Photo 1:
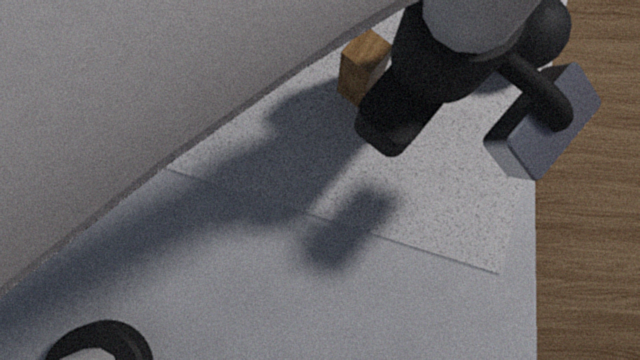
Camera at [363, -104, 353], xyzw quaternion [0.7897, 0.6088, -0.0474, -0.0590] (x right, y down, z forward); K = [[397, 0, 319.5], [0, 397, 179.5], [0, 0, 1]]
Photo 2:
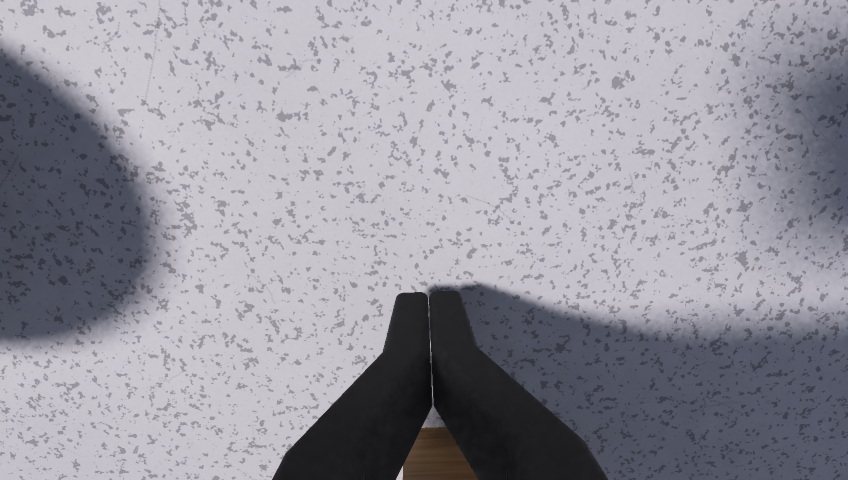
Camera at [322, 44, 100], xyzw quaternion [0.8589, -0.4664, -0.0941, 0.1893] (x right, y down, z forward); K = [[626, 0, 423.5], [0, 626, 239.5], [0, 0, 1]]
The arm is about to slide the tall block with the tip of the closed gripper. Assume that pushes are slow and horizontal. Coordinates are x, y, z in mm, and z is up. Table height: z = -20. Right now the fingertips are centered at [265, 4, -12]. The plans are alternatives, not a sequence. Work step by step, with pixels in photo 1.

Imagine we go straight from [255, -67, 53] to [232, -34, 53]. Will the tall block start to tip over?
Center of mass: [362, 71]
Path: [331, 95] to [363, 58]
The push is 73 mm up, and the edge of the base is 15 mm past the center of mass.
Tipping takes table friction over about 0.2, and most tables have more.
Answer: Yes

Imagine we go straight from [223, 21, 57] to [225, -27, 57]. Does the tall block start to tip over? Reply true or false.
Center of mass: [362, 71]
Path: [427, 29] to [370, 46]
The push is 77 mm up, and the edge of the base is 18 mm past the center of mass.
Tipping takes table friction over about 0.2, and most tables have more.
Answer: true
